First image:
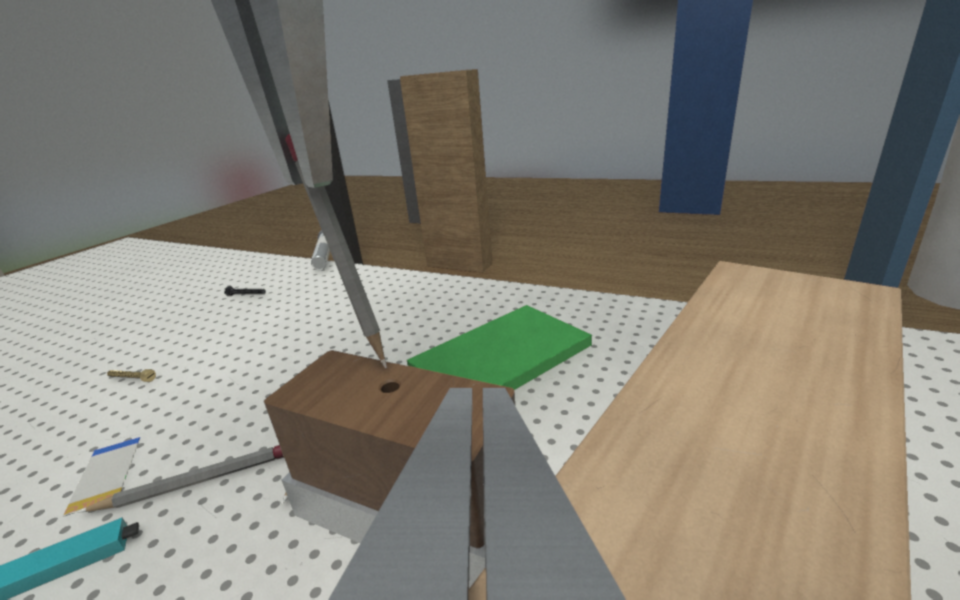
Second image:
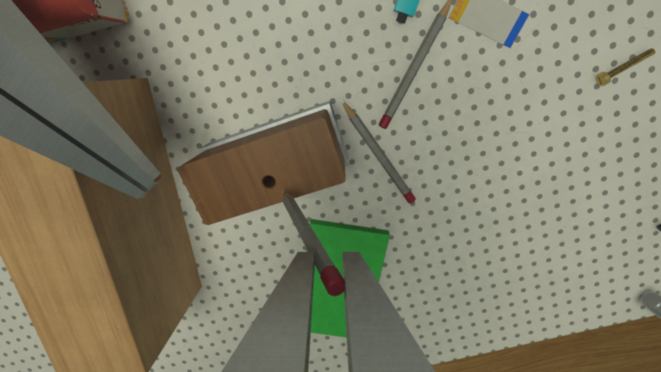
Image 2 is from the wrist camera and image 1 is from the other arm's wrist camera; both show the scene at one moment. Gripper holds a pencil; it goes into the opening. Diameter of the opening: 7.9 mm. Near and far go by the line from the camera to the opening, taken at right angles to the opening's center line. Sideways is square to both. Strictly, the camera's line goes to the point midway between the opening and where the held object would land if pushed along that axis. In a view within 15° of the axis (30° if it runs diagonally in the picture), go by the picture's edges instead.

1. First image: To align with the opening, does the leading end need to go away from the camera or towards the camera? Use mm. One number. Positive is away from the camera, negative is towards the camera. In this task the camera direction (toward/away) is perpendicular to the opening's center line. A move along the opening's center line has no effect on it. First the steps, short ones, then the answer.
The first image: leading end at (385, 367), opening at (389, 386)
The second image: leading end at (283, 191), opening at (268, 182)
Let g be the gap along the axis, d the offset away from the first image's camera, and s the offset to the right in the first image
s ≈ 0.0 mm
In the first image it looks 8.1 mm out along the axis: 0.82 g + 0.57 d = 8.1
In the second image it looks 10.5 mm across the axis (right is positive): 1.0 d + 0.06 s = 10.5
Solving: g = 2.6 mm, d = 10.5 mm
So: -10.5

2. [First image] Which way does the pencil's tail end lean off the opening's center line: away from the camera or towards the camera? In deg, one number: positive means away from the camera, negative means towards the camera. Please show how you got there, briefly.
If it were straight, the pencil would be seen about 57° from end-on
It's seen about 75° from end-on
Its tail end leans 75 - 57 = 18° away from the camera, so its leading end points towards the camera
So: 18

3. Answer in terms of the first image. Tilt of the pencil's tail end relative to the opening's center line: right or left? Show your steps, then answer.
Leading end at (385, 367)
50 mm back along its center line: (343, 259)
If it were straight, that would be at (363, 261)
The difference has a component of 20.2 px left
At about 2.55 px/mm, that's 20.2 / 2.55 = 7.9 mm
Its tail end leans asin(7.9 / 50) = 9° that way, so its leading end points right
So: Left
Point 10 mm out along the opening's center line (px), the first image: (385, 366)
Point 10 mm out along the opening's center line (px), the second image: (265, 187)
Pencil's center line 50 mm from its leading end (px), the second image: (302, 225)
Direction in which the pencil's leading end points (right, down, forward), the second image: [-0.31, -0.32, 0.89]
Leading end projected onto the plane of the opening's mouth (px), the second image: (283, 190)
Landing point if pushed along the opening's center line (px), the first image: (386, 372)

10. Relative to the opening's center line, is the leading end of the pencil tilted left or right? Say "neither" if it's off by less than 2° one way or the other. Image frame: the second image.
Left

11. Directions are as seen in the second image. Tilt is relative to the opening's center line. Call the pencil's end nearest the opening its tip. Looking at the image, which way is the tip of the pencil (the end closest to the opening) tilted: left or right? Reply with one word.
left
